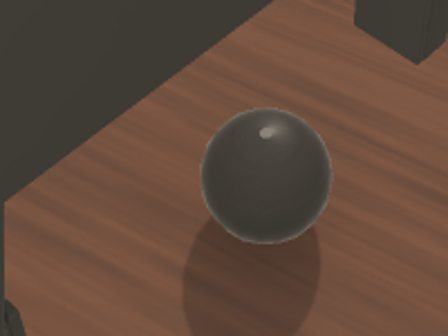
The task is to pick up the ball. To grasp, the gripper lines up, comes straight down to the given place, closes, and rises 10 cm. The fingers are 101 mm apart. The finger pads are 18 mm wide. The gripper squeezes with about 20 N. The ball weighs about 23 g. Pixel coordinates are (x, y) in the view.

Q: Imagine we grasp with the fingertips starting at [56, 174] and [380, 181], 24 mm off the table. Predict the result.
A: It's held firmly, and lifts cleanly.
